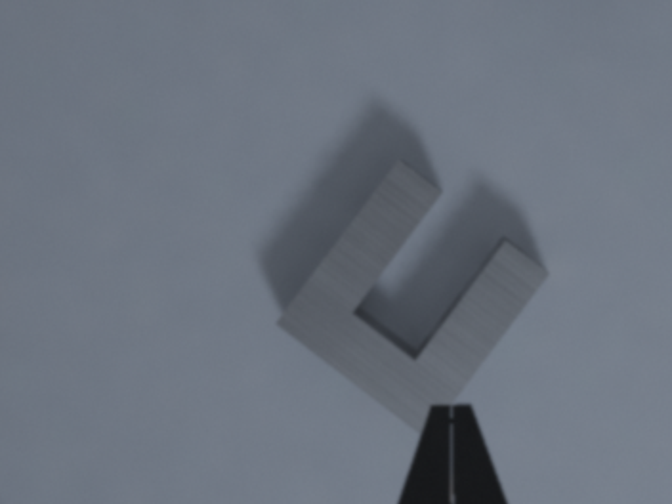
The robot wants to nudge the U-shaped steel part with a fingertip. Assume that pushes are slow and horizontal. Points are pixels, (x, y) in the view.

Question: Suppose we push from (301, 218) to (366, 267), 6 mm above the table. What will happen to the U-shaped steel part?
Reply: It slides along with almost no turn.
